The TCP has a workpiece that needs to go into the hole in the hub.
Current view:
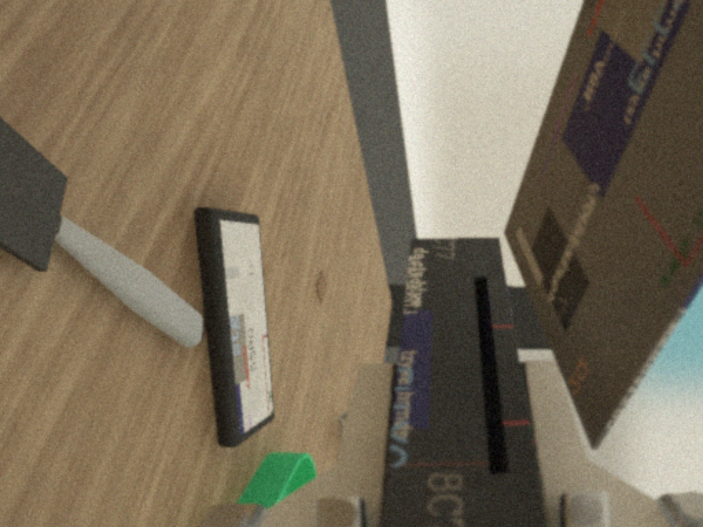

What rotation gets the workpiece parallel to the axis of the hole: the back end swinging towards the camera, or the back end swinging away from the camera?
away
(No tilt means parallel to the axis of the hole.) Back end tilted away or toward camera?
toward
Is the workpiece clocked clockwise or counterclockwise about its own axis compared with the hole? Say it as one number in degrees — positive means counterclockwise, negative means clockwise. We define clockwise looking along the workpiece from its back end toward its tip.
9
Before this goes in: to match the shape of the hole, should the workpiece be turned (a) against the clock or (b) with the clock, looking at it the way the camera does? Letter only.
b
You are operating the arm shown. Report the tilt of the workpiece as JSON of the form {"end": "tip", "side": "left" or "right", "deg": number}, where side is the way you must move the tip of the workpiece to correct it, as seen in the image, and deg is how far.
{"end": "tip", "side": "right", "deg": 16}
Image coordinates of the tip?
(541, 322)
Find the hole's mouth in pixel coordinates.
(487, 354)
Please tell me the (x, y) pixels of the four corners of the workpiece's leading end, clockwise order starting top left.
(504, 237), (509, 238), (593, 442), (587, 442)
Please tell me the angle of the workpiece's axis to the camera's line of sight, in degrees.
58 degrees
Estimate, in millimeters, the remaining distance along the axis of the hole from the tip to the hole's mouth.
6.7 mm
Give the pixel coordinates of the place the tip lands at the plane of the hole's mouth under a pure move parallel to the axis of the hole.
(538, 355)
